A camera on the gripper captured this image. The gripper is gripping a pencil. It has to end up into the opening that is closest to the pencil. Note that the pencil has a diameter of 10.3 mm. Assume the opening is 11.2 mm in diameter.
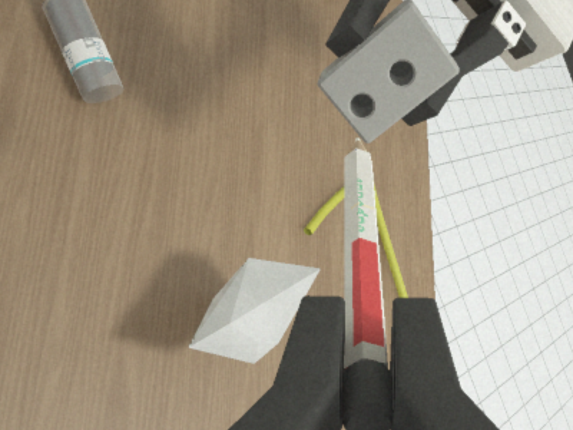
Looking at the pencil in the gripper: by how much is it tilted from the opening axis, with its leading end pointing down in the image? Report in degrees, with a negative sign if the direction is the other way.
-7

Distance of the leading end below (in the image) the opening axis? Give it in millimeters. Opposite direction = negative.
-4.3

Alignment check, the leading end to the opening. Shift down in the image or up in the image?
Down

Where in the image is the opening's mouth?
[361, 106]

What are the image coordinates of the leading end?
[357, 138]

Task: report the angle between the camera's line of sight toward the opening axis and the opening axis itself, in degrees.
14

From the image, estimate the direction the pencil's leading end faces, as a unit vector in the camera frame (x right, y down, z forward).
[-0.03, -0.59, 0.80]

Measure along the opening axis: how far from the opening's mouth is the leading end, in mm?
Unclear from nearly end-on: roughly 46 to 76 mm. A side view would settle it.

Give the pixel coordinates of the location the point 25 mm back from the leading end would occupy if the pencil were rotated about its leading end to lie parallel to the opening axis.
[355, 161]

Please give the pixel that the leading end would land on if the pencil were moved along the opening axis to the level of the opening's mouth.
[361, 97]

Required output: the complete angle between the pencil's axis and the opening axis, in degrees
7
